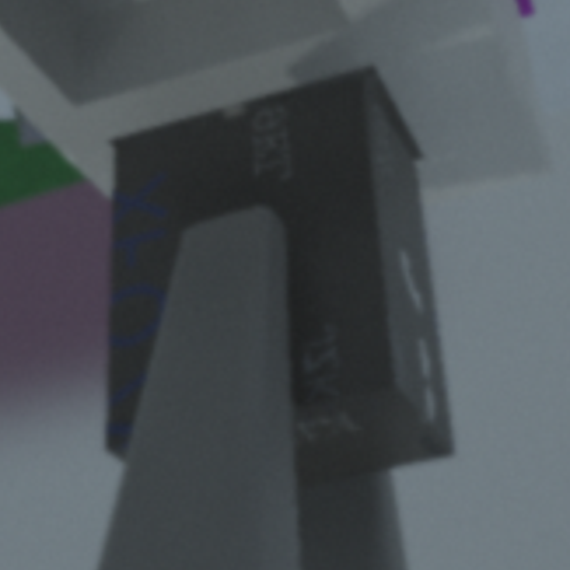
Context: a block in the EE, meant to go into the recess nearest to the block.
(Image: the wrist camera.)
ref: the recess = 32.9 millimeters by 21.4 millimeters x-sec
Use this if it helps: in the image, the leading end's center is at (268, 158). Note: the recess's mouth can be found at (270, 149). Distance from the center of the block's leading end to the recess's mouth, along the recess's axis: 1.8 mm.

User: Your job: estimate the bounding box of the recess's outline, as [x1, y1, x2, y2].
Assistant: [106, 64, 425, 221]

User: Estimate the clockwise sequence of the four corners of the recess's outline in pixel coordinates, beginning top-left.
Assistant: (106, 140), (373, 64), (425, 158), (182, 221)

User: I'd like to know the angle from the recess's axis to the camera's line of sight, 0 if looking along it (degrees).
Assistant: 57 degrees

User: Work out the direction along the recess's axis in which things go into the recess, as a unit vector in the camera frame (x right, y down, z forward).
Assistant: [-0.08, -0.84, 0.53]

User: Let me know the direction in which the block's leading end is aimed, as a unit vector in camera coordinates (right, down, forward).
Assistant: [-0.05, -0.82, 0.57]

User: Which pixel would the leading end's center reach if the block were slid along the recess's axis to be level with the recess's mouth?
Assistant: (267, 146)

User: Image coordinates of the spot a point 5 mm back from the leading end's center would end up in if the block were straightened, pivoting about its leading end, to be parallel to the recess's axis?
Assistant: (271, 194)

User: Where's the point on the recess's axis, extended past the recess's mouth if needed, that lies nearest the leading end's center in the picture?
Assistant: (271, 161)

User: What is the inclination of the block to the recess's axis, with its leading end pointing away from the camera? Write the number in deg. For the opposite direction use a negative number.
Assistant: +2

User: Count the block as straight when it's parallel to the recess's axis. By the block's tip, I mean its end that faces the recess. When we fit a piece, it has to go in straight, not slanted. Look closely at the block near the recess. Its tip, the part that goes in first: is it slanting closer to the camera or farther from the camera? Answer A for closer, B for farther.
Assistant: B

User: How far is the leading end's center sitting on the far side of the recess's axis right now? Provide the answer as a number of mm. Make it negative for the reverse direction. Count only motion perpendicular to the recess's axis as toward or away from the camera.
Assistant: -1

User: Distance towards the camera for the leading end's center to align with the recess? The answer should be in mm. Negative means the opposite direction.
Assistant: -1

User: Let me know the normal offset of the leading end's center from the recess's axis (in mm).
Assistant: 1 mm

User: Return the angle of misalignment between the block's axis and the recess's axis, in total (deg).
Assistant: 3 degrees
